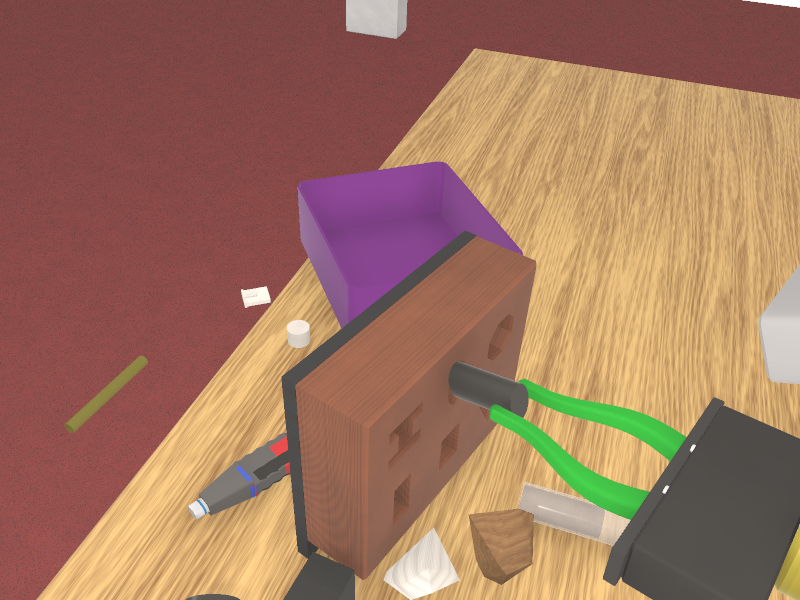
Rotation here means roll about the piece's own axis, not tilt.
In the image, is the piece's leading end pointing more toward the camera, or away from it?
Away
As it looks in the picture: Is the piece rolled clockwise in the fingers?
No
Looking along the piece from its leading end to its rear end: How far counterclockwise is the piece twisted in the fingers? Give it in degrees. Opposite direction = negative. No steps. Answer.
-32
